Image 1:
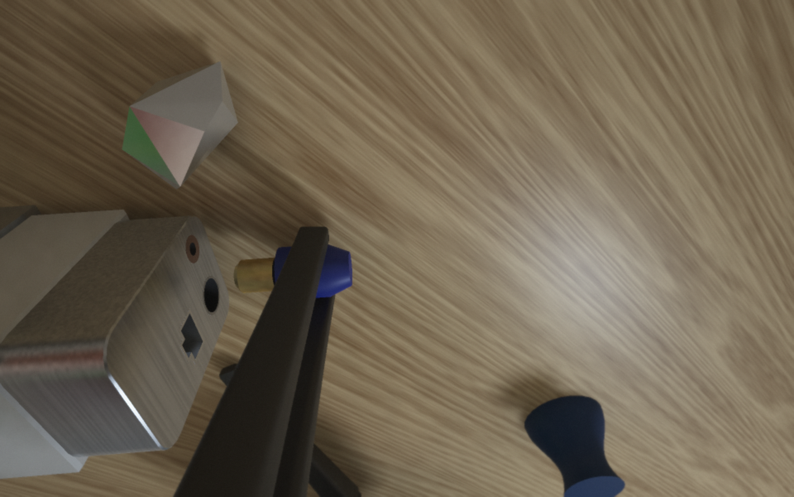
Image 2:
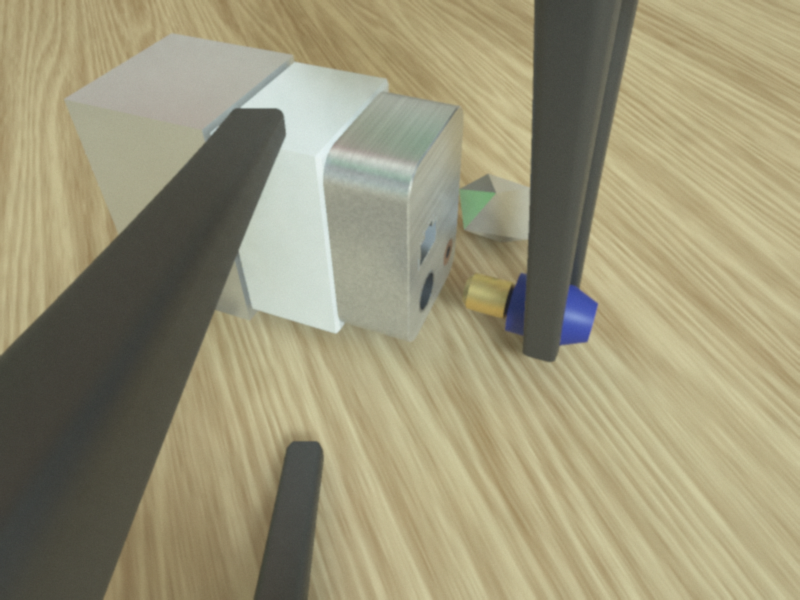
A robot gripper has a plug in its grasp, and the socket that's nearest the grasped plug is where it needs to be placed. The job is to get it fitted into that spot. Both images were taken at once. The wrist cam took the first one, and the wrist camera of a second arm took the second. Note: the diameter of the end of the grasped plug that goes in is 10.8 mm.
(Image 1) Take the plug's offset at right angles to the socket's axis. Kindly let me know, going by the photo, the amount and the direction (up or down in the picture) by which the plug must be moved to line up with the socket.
Down, 5.4 mm
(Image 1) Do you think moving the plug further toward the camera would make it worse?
Yes
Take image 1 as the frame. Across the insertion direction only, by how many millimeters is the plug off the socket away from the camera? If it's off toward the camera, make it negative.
-3.0 mm
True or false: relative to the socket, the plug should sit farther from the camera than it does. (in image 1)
True
